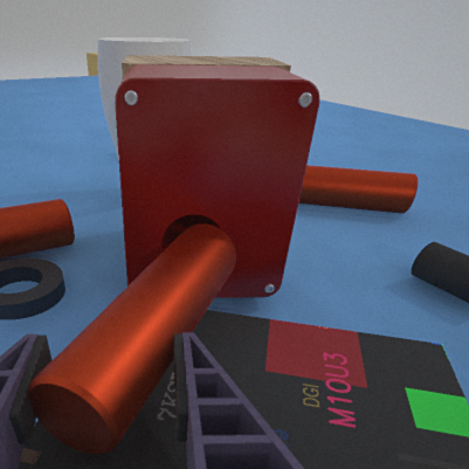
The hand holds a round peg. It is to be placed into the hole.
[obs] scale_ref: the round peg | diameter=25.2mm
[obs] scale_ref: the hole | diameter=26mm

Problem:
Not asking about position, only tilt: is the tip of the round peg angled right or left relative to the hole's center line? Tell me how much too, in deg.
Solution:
right, 25 deg
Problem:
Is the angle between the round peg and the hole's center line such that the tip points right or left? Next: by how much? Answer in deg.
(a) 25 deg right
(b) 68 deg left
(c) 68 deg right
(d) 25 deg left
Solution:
a
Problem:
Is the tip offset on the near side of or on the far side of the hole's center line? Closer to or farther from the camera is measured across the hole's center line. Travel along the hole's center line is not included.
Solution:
far side
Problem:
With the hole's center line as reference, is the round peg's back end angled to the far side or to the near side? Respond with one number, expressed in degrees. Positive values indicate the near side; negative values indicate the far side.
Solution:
6
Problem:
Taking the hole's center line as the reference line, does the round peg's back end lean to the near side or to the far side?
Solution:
near side
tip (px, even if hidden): (206, 253)
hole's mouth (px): (192, 245)
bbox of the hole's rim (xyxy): [161, 214, 224, 272]
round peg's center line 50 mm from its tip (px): (152, 318)
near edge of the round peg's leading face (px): (203, 225)
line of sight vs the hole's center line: 26 deg
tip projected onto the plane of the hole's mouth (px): (205, 247)
